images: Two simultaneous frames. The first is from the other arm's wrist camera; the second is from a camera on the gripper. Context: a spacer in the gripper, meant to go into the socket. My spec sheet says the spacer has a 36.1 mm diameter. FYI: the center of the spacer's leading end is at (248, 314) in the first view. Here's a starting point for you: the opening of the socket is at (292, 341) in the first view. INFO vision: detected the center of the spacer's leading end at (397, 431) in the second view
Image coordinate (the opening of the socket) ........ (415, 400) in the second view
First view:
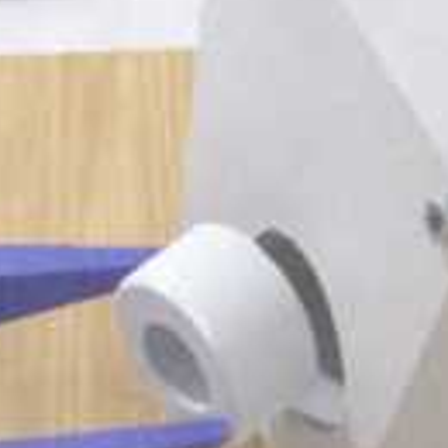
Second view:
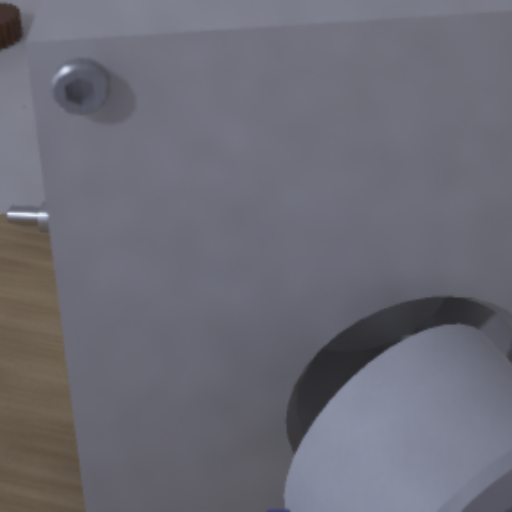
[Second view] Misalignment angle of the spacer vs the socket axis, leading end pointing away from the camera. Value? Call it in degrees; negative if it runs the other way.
-8

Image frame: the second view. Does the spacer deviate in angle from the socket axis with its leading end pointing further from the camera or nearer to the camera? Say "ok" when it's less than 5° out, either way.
Nearer

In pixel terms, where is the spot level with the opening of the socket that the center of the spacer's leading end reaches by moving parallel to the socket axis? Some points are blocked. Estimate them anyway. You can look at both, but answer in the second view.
(380, 385)

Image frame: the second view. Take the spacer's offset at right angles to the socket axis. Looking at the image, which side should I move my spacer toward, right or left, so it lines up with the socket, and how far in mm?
Right, 4.2 mm

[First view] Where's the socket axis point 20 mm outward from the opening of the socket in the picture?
(192, 375)

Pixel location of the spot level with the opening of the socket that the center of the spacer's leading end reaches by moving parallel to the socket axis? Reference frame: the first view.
(282, 302)

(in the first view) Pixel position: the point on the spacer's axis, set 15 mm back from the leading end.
(185, 360)

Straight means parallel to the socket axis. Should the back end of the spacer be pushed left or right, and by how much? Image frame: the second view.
Left, 16°

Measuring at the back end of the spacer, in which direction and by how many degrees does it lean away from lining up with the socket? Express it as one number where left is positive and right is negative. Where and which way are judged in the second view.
-16°

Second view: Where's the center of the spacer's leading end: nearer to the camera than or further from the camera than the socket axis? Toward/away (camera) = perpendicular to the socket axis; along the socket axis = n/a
Nearer

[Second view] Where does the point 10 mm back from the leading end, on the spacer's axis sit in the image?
(446, 502)
